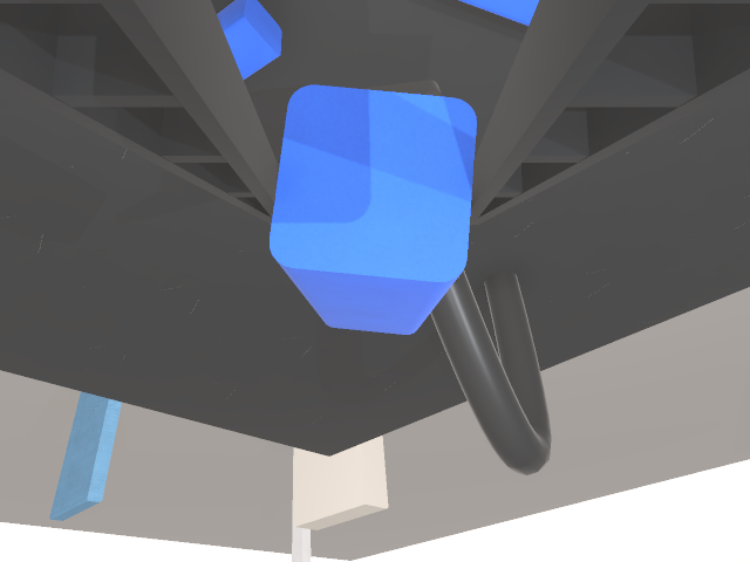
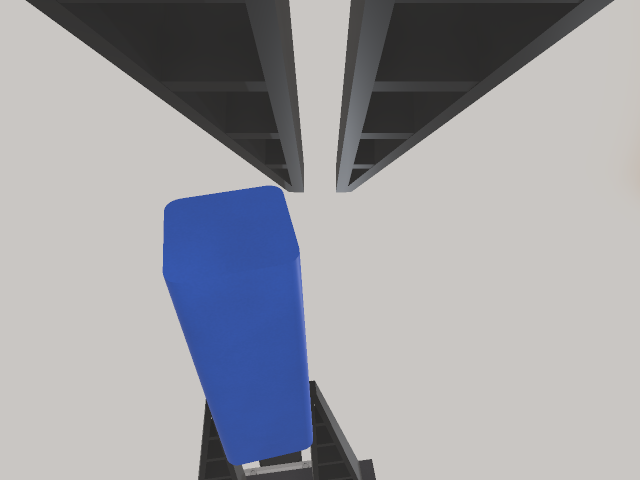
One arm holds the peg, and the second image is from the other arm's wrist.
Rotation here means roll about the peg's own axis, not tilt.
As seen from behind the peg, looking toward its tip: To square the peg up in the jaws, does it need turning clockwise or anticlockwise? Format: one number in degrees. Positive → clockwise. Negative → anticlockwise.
-6

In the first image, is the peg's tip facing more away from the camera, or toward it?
Away

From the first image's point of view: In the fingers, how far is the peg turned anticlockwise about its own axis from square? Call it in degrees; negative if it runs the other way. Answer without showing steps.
-6

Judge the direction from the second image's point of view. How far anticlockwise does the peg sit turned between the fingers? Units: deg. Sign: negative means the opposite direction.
+6
